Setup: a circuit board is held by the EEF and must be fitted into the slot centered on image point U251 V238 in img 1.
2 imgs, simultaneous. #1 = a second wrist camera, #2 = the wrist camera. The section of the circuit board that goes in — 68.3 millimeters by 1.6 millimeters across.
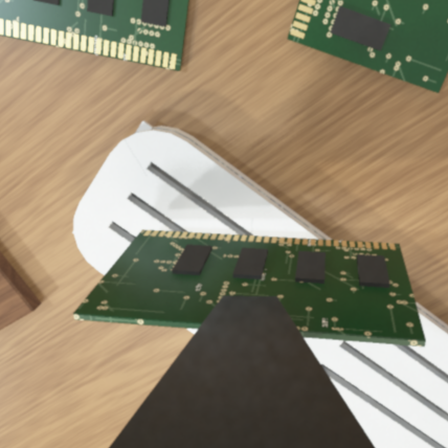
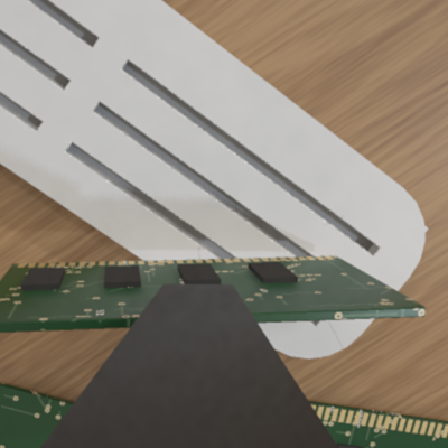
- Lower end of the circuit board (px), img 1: (266, 238)
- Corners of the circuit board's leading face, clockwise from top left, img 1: (146, 229), (394, 242), (393, 248), (147, 234)
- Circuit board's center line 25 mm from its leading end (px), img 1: (254, 285)
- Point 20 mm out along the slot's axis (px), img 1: (247, 265)
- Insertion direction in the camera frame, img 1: [0.05, -0.37, 0.93]
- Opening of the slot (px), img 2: (199, 238)
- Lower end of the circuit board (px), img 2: (179, 263)
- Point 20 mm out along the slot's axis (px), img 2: (203, 265)
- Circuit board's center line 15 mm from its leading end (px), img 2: (187, 279)
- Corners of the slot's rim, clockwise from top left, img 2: (73, 143), (320, 316), (313, 324), (67, 152)
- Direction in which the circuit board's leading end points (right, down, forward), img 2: [-0.13, -0.17, 0.98]
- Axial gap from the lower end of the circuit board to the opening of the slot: 8.5 mm
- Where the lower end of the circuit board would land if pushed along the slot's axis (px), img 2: (179, 252)
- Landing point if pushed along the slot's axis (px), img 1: (267, 228)

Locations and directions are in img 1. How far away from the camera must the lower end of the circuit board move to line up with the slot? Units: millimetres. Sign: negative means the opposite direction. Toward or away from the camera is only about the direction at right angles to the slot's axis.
3.6

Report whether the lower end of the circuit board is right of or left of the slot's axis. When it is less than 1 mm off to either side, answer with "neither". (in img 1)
Right

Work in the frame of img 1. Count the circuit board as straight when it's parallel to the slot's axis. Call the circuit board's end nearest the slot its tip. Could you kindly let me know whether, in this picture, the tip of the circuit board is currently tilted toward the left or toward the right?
The tip is tilted toward the right.

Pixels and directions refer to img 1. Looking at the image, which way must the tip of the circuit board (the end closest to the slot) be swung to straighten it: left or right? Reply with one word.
left

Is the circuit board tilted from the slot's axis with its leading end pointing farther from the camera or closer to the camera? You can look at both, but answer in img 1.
Closer

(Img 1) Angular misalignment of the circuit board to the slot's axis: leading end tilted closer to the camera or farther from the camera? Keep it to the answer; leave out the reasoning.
Closer

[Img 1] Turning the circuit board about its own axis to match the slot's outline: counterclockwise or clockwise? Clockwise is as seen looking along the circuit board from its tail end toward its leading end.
Clockwise

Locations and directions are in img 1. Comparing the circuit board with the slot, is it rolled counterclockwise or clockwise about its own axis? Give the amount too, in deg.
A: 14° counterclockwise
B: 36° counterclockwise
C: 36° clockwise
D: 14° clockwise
B

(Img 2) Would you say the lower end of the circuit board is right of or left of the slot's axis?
Left
